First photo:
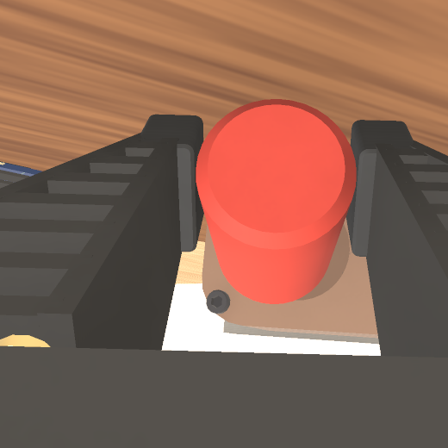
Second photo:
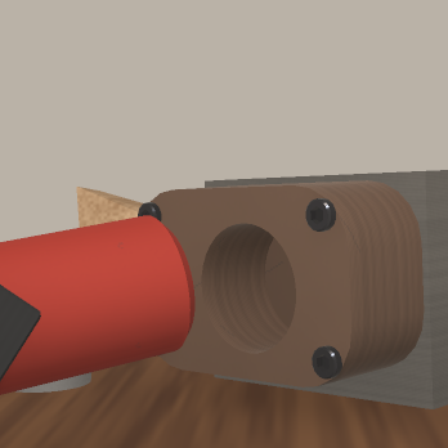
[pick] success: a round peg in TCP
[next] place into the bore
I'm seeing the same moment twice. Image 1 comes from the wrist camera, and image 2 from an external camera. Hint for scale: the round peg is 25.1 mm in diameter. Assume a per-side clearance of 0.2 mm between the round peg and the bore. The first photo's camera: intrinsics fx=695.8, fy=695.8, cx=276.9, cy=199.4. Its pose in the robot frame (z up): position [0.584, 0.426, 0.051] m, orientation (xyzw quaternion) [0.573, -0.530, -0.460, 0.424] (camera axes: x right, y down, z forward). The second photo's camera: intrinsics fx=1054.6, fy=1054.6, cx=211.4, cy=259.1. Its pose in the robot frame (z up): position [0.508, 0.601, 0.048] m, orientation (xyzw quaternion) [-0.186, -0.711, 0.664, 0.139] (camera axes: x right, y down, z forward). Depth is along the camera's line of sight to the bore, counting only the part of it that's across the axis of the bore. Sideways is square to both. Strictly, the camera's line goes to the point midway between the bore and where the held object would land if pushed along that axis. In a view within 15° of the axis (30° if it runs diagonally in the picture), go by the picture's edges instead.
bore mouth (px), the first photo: (299, 249)
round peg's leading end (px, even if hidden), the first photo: (274, 249)
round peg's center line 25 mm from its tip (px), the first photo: (275, 216)
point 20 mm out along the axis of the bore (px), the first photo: (276, 234)
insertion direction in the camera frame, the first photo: [0.29, 0.23, 0.93]
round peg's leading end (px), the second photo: (167, 281)
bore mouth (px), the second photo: (246, 288)
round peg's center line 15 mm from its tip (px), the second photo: (91, 298)
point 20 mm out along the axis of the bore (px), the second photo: (170, 300)
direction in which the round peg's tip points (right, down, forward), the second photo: [0.88, -0.19, 0.44]
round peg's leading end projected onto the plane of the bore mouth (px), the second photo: (246, 270)
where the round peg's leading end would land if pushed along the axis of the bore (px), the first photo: (298, 263)

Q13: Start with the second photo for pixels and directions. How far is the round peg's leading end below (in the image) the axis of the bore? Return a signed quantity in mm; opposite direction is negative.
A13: -4

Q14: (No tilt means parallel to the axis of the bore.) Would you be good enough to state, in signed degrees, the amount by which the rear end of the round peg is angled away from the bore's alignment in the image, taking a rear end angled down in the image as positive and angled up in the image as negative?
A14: +3.6°

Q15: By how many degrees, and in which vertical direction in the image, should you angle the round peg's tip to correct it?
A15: 3.6° down

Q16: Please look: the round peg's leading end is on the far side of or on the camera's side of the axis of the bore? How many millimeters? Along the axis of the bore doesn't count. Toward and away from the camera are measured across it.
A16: 1 mm to the camera's side

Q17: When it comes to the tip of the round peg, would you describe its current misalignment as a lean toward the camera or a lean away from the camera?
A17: Toward

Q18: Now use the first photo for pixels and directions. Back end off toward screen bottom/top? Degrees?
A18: Toward screen top, 13.2°
